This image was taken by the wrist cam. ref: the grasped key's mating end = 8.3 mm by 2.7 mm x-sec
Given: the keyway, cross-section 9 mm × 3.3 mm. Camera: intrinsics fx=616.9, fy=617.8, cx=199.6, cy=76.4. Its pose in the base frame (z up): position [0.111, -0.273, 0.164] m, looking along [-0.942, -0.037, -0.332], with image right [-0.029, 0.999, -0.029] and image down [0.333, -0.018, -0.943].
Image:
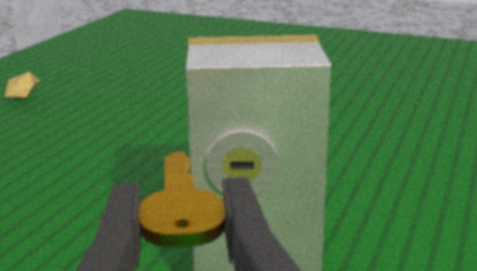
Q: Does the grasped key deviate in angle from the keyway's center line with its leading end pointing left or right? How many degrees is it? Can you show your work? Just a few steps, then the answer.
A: Leading end at (179, 156)
30 mm back along its center line: (181, 209)
If it were straight, that would be at (173, 211)
The difference has a component of 8.6 px right
At about 4.04 px/mm, that's 8.6 / 4.04 = 2.1 mm
Its tail end leans asin(2.1 / 30) = 4° that way, so its leading end points left
Final answer: 4° left
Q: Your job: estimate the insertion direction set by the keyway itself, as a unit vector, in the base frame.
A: [-1.00, -0.01, 0.00]
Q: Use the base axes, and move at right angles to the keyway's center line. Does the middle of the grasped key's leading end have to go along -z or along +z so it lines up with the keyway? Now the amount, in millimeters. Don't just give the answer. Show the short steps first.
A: Move right ≈ 20.3 mm, along [-0.01, 1.00, -0.02]
Move farther from the camera ≈ 23.1 mm, along [0.00, -0.02, -1.00]
z: 20.3 × -0.02 + 23.1 × -1.0 = -23.5 mm
Final answer: 23.5 mm -z
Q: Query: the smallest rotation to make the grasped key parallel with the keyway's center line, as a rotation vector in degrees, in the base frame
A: [0, 1, -4]
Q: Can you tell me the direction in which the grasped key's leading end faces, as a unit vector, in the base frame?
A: [-1.00, -0.08, -0.01]
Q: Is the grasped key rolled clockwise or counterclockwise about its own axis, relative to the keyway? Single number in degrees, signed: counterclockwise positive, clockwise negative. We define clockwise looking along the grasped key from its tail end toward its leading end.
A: 0
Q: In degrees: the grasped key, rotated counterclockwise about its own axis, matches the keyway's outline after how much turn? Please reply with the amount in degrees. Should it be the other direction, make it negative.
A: 0
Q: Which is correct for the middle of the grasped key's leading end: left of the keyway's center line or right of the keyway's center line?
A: Left
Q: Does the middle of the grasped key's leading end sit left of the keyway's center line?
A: Yes
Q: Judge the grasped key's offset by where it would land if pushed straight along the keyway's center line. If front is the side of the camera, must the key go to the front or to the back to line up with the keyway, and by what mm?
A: To the back, 23.1 mm.
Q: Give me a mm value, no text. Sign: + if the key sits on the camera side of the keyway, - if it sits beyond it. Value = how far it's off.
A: 23.1
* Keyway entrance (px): (242, 165)
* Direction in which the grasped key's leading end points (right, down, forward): [-0.05, -0.32, 0.95]
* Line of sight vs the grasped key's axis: 26°
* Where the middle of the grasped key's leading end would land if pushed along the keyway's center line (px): (185, 106)
